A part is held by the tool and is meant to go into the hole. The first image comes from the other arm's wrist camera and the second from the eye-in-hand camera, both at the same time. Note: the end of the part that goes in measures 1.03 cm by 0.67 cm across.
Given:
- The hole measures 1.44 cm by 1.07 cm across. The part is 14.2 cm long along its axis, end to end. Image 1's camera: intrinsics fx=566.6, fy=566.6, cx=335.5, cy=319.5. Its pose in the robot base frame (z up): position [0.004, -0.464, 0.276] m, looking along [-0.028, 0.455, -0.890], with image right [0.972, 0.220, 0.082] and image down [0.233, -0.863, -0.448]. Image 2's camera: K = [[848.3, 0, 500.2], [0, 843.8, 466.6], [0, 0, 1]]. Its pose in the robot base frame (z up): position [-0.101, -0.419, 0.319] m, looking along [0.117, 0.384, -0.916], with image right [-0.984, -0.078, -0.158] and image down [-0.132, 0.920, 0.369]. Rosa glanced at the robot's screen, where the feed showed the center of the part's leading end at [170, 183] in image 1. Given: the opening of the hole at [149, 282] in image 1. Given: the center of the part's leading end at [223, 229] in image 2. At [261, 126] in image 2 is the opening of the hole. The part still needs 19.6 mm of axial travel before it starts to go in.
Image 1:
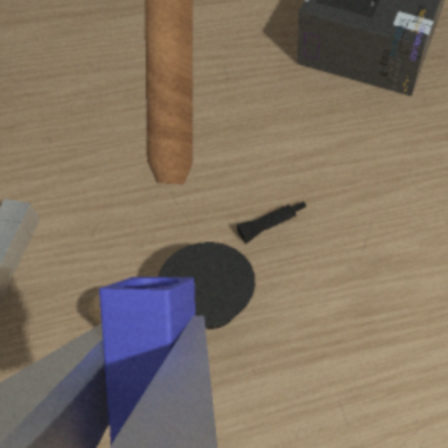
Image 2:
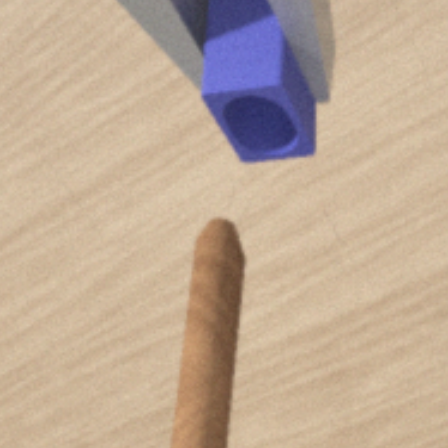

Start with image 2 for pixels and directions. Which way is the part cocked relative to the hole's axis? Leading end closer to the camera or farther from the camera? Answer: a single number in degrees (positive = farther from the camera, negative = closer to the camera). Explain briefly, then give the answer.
If it were straight, the part would be seen about 57° from end-on
It's seen about 58° from end-on
Its tail end leans 58 - 57 = 1° farther from the camera, so its leading end points closer to the camera
Answer: -1

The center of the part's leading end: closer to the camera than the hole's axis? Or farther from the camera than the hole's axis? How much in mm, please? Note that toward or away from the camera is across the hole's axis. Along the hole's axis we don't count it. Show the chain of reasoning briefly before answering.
Image 2: leading end at [223, 229], hole at [261, 126]
Image 1: leading end at [170, 183], hole at [149, 282]
Let g be the gap along the axis, d the offset away from image 2's camera, and s the offset to the right in image 2
s ≈ -5.0 mm
In image 2 it looks 16.3 mm out along the axis: 0.77 g + 0.63 d + 0.01 s = 16.3
In image 1 it looks 19.1 mm out along the axis: 0.99 g + 0.1 d + 0.1 s = 19.1
Solving: g = 19.6 mm, d = 2.0 mm
Answer: 2.0 mm farther

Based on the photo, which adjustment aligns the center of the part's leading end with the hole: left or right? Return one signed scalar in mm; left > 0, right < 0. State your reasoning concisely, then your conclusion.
Leading end at [223, 229], hole at [261, 126]
Gap along the axis ≈ 19.6 mm
Pushed straight in, it lands at [230, 129]
Its miss has a component of 31.2 px left
Scale that way ≈ 6.3 px/mm
Offset = 31.2 / 6.3 = 5.0 mm
Answer: -5.0

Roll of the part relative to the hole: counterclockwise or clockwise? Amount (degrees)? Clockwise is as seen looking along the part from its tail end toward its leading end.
11° clockwise

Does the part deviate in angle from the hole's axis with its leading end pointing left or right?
right

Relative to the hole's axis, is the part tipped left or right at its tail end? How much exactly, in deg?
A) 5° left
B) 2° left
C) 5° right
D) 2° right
B
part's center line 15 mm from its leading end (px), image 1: [170, 102]
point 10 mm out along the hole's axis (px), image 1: [146, 232]
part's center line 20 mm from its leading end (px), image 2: [211, 341]
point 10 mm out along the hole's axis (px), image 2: [258, 176]
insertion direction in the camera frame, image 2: [-0.05, -0.95, 0.31]
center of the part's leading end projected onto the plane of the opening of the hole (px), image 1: [175, 283]
